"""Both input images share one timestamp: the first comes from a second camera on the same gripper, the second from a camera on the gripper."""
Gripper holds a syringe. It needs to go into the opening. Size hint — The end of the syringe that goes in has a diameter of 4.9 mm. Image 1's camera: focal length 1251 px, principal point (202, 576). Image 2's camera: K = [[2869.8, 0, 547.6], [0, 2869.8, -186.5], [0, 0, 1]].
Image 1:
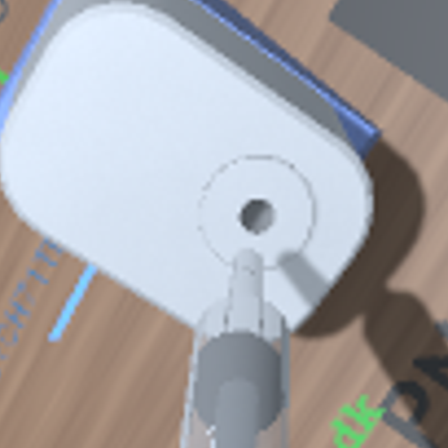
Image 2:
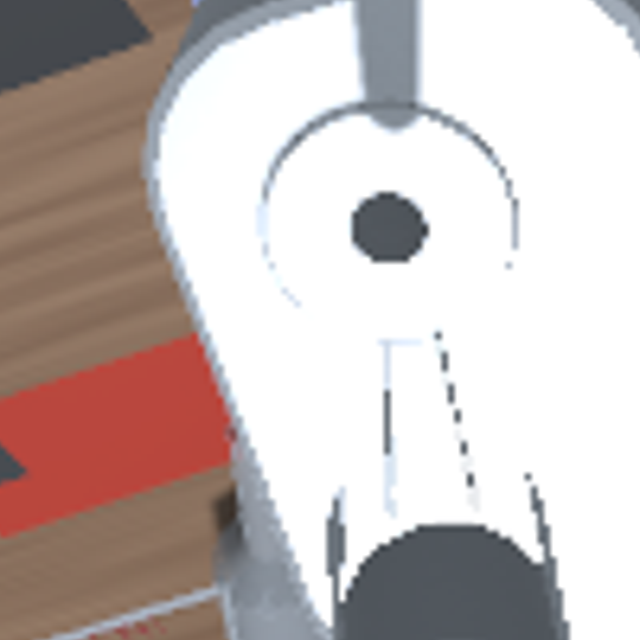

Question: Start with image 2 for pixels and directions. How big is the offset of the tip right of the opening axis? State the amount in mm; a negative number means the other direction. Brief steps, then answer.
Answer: Tip at (412, 345), opening at (388, 228)
Gap along the axis ≈ 15.5 mm
Pushed straight in, it lands at (430, 239)
Its miss has a component of 43.2 px right
Scale that way ≈ 15.19 px/mm
Offset = 43.2 / 15.19 = 2.8 mm
So: 2.8

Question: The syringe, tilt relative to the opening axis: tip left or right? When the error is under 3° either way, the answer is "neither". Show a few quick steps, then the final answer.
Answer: Tip at (412, 345)
20 mm back along its center line: (434, 512)
If it were straight, that would be at (384, 511)
The difference has a component of 49.3 px right
At about 18.51 px/mm, that's 49.3 / 18.51 = 2.7 mm
Its tail end leans asin(2.7 / 20) = 8° that way, so its tip points left
So: Left
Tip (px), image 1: (248, 261)
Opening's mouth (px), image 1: (257, 216)
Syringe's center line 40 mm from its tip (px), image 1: (236, 414)
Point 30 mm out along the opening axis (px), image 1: (277, 292)
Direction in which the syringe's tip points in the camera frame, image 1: [0.06, -0.62, 0.78]
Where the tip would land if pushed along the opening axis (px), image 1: (239, 224)
